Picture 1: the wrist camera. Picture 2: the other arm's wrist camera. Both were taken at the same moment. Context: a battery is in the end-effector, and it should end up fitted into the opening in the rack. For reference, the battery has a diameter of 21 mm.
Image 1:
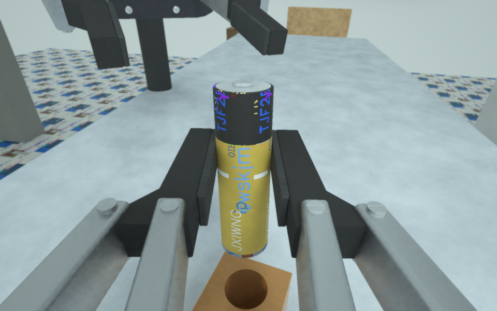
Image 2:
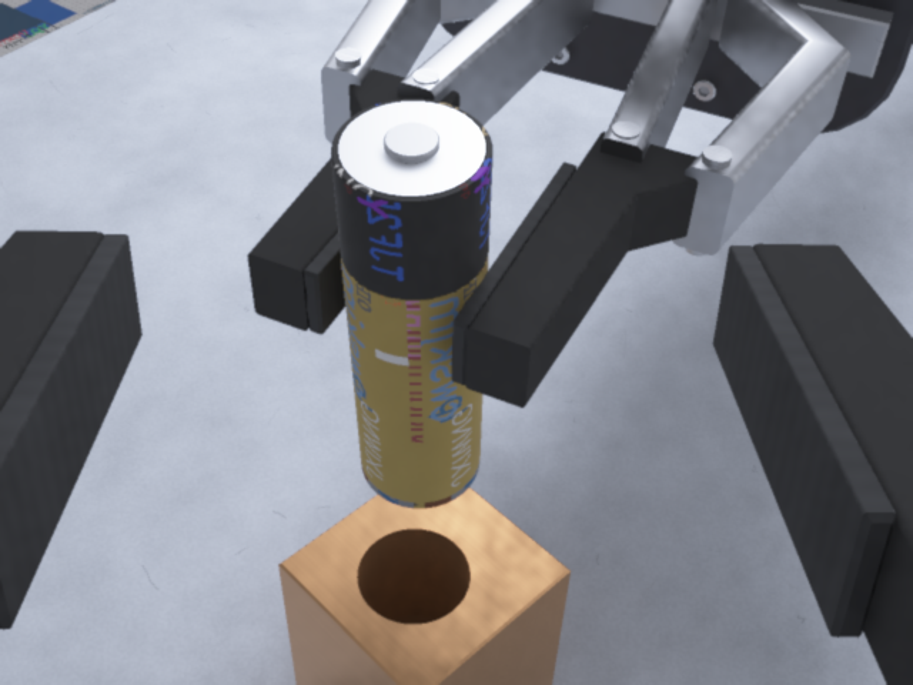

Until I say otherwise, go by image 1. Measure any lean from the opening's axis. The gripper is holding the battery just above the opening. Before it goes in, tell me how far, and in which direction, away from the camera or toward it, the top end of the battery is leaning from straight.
5 degrees, away from the camera

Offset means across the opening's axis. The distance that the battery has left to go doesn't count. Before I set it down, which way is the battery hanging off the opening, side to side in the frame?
Left

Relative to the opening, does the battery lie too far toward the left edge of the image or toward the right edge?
It lies too far toward the left edge.
